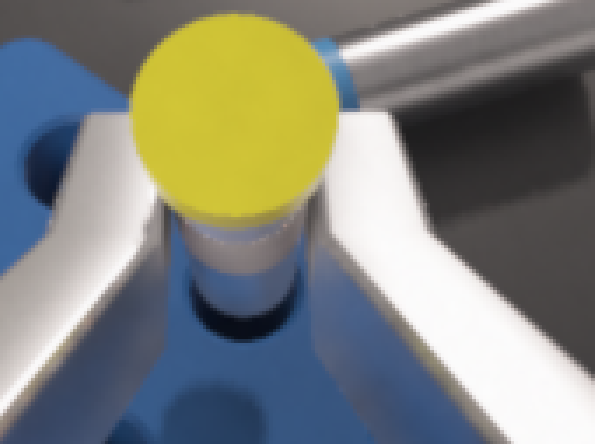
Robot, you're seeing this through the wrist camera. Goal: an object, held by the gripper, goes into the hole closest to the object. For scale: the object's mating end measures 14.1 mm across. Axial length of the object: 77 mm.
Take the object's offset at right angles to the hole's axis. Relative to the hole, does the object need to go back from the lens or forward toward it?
Back from the lens, 0.9 mm.
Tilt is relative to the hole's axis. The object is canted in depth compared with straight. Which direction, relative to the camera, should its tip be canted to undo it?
Toward the camera
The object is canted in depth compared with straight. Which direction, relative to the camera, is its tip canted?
Away from the camera
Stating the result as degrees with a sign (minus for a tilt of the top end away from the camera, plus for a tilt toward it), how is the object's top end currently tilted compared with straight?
+14°
